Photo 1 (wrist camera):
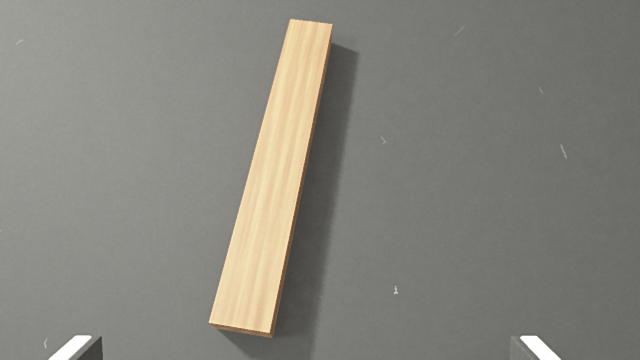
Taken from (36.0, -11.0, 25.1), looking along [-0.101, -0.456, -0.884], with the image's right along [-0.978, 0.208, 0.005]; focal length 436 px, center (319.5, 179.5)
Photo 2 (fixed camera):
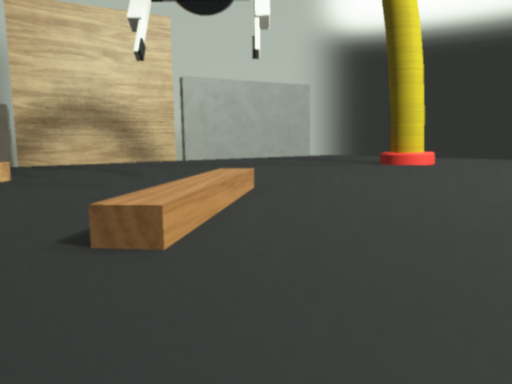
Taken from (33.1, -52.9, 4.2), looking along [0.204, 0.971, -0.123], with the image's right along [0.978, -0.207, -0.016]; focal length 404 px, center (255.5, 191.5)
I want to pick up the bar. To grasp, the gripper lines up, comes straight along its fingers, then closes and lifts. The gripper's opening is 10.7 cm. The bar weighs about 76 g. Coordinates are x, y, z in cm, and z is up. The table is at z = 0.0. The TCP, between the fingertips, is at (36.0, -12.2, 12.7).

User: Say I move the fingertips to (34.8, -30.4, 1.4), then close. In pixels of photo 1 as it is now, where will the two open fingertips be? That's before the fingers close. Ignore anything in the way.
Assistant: (197, 92) and (353, 92)

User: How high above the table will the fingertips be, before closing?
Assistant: 1.4 cm

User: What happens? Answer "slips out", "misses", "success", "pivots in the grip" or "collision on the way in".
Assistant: success
